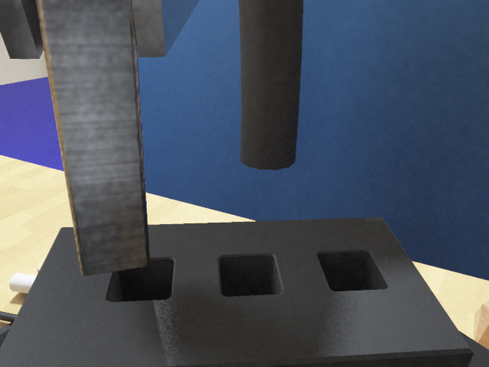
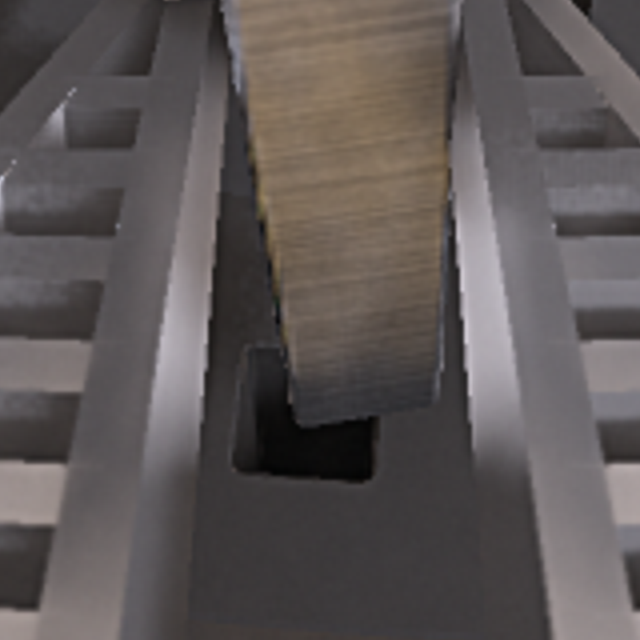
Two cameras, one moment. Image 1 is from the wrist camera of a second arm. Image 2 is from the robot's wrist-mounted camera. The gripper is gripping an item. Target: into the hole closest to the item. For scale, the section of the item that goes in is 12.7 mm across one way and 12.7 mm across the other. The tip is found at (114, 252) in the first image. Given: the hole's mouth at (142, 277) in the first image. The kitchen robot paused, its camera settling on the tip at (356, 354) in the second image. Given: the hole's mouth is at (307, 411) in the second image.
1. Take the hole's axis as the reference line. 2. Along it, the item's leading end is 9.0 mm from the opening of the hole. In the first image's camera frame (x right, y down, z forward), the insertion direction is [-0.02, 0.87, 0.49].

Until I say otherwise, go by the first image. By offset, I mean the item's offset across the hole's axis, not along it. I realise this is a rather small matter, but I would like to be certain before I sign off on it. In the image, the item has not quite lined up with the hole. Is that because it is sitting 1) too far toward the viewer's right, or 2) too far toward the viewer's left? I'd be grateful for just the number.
2
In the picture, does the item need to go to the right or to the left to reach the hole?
It needs to go to the right.
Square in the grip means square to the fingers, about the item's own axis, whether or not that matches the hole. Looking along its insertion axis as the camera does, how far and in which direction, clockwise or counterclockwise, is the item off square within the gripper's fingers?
It's 9° counterclockwise off square in the fingers.
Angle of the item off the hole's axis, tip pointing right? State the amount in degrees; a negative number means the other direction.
-2
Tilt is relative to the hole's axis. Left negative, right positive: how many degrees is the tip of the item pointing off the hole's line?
-2°
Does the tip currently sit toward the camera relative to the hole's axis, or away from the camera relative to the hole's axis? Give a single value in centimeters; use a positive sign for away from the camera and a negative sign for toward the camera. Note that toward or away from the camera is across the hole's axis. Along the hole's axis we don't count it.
-0.1
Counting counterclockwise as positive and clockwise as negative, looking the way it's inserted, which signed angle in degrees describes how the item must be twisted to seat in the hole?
-13°
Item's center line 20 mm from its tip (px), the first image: (104, 163)
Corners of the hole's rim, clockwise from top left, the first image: (117, 259), (174, 257), (170, 298), (106, 301)
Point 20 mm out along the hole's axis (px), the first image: (132, 199)
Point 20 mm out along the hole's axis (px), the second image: (302, 320)
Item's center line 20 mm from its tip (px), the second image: (349, 246)
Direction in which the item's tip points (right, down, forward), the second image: [0.04, 0.65, 0.76]
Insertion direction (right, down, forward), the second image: [0.00, 0.65, 0.76]
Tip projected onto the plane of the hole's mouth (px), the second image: (355, 392)
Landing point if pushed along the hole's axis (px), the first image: (120, 286)
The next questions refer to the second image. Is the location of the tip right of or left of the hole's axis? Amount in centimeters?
Right, 0.5 cm
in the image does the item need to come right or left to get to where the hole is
left
